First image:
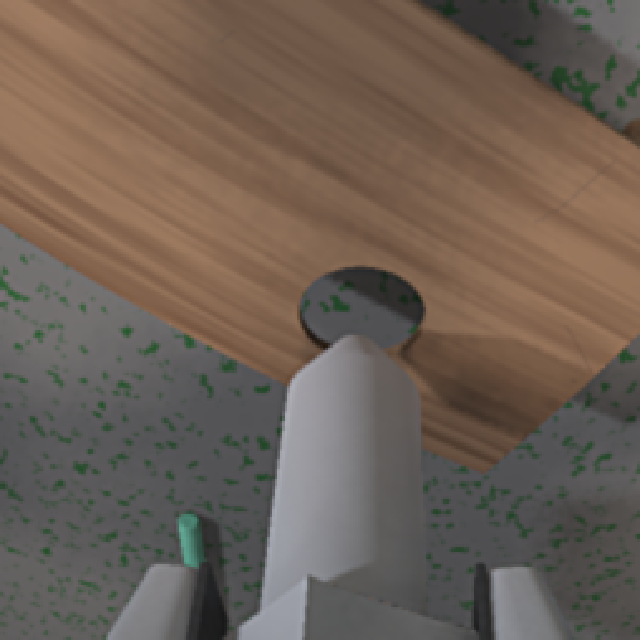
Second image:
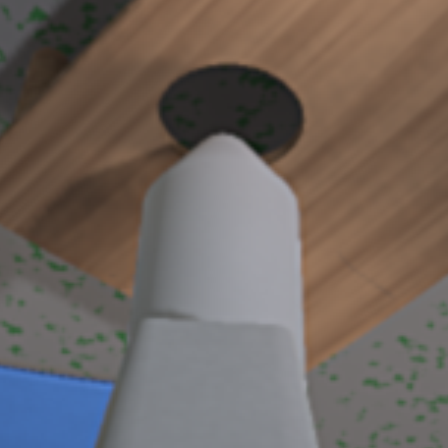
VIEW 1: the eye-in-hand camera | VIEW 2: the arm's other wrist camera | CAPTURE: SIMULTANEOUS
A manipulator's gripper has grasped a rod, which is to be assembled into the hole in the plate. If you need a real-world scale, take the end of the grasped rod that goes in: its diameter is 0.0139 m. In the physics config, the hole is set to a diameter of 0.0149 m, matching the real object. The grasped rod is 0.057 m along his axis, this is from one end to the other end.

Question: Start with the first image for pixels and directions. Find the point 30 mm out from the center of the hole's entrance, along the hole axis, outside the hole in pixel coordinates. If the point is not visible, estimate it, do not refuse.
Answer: (353, 519)
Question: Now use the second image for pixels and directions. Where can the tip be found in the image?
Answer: (223, 152)
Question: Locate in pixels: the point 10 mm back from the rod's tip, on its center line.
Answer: (220, 226)
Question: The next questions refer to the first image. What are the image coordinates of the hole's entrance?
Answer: (362, 315)
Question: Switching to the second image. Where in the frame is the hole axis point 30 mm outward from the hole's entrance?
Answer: (221, 359)
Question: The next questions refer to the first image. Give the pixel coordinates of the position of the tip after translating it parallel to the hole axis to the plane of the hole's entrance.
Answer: (358, 319)
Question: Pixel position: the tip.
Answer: (356, 349)
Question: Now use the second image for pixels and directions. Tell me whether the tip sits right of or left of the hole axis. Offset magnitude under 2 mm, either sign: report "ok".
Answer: ok
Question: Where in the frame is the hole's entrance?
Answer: (230, 120)
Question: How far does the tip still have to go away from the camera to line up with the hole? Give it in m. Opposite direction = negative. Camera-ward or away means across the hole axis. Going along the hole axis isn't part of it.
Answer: +0.0005
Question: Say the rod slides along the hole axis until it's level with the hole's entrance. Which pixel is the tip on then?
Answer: (224, 116)
